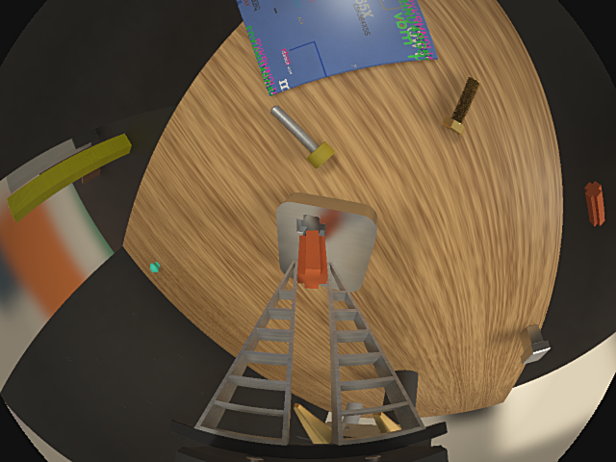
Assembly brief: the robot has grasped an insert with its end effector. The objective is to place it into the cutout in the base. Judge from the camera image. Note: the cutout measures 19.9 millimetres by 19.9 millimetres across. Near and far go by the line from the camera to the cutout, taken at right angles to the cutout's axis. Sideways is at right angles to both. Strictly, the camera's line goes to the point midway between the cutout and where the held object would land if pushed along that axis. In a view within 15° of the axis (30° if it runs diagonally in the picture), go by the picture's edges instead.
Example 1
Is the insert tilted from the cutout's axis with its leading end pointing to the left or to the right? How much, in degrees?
left, 17°
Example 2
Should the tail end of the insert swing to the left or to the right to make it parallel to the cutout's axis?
left
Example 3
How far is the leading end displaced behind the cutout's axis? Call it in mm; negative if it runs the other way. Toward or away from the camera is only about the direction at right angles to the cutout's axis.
5.8
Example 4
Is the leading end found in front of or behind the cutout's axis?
behind
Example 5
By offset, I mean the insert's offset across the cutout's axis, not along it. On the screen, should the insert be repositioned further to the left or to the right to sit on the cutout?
It should be repositioned further to the left.
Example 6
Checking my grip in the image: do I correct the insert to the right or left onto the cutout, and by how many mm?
Left, 4.6 mm
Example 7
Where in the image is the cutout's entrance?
(310, 228)
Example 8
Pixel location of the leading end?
(311, 240)
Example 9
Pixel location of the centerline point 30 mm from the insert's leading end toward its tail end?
(312, 272)
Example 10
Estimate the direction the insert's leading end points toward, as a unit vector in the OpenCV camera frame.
[0.03, -0.60, 0.80]
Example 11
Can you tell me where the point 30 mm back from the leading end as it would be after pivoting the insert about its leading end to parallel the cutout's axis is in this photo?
(297, 269)
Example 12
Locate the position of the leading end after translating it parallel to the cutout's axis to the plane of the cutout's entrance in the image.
(313, 237)
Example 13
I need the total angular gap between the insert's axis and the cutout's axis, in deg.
17°
